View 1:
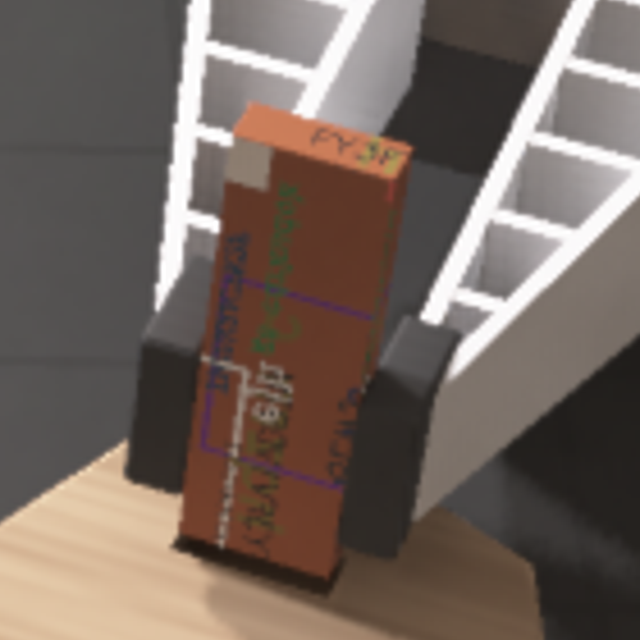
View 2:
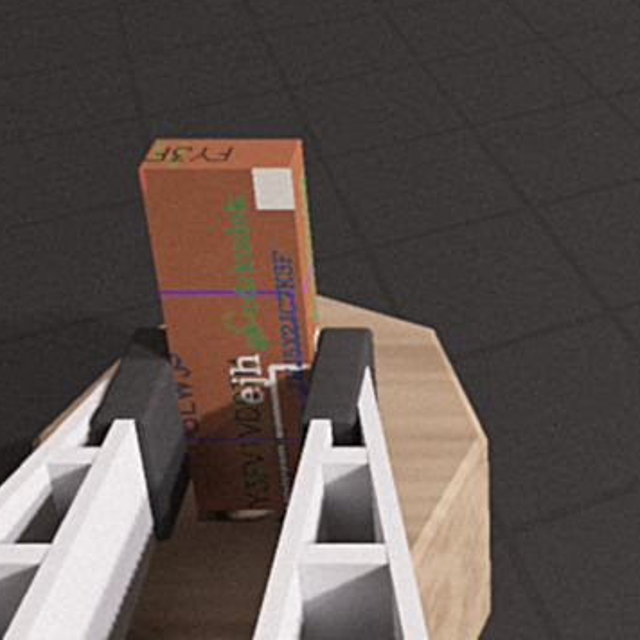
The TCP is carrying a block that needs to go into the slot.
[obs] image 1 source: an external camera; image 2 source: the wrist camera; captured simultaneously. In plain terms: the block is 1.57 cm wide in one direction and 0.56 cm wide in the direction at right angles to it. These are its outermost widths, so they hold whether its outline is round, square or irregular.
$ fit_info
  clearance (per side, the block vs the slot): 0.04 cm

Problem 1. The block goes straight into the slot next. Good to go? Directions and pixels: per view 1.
Yes. It's lined up and straight, so slide it straight in.
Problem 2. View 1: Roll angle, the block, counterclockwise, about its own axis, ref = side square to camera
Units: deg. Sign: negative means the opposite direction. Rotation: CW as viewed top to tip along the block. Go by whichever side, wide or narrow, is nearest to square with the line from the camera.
-13
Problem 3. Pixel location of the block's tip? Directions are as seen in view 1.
[261, 538]
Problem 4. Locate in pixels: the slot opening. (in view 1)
[258, 553]
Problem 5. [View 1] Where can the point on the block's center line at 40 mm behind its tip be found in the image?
[310, 219]
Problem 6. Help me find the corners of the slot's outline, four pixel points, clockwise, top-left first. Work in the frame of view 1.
[191, 509], [348, 557], [328, 598], [169, 549]
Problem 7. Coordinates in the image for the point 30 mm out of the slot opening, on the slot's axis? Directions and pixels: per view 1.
[294, 319]
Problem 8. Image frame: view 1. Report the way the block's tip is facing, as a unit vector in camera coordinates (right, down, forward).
[-0.03, 0.69, 0.73]
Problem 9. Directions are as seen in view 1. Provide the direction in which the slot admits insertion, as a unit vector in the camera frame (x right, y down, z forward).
[-0.03, 0.69, 0.73]
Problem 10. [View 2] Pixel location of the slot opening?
[268, 499]
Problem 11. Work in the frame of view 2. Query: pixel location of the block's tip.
[266, 492]
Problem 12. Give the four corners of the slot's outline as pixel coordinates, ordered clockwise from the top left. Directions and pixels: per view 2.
[209, 478], [338, 478], [330, 521], [195, 521]
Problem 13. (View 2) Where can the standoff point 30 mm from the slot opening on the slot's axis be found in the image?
[243, 307]
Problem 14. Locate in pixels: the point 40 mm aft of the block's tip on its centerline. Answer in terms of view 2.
[231, 224]
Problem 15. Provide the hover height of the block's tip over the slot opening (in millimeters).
2 mm
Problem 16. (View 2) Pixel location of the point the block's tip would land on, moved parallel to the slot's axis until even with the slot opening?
[267, 502]
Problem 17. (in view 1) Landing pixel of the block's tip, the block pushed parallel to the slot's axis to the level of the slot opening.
[260, 551]
